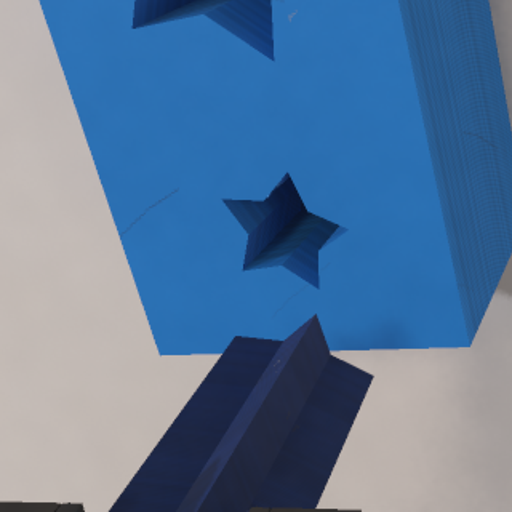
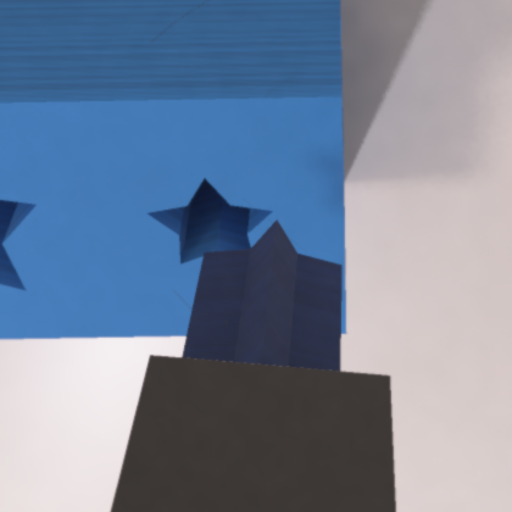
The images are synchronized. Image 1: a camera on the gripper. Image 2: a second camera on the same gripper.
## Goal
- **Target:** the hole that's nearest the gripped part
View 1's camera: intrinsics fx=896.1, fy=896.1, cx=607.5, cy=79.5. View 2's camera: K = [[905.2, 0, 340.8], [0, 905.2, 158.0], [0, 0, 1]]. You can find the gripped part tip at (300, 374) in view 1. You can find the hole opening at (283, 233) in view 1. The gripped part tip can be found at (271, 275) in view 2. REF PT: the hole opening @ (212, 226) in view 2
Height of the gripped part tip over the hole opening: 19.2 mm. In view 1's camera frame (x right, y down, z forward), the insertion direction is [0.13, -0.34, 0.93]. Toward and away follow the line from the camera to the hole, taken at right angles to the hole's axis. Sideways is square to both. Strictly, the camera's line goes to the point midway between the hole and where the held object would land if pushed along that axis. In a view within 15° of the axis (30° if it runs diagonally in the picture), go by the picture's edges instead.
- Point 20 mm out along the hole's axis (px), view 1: (212, 308)
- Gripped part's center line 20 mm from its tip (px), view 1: (238, 483)
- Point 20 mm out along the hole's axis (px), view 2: (198, 323)
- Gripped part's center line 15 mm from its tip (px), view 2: (262, 355)
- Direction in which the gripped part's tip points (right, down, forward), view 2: [0.01, -0.56, 0.83]
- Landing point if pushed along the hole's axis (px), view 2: (278, 183)
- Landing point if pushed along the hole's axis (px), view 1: (356, 294)
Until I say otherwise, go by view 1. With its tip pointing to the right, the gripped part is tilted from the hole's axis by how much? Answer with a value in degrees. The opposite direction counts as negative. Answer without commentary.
-4
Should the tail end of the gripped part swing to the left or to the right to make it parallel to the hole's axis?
Left
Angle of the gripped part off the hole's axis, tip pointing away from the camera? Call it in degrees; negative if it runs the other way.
5
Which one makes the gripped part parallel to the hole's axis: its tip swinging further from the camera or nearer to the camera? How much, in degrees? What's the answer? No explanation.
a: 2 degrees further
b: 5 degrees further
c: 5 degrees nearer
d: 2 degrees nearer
c
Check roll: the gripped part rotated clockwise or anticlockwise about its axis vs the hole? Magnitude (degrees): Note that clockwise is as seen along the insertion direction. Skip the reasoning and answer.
Clockwise, 7 degrees
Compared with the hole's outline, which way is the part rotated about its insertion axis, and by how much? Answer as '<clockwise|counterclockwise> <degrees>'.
clockwise 7
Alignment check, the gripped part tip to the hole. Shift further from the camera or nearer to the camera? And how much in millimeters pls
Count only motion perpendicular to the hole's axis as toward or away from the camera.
Nearer, 1 mm
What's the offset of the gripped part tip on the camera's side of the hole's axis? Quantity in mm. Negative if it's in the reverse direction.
-1
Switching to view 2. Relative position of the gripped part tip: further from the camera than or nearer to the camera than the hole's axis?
Nearer
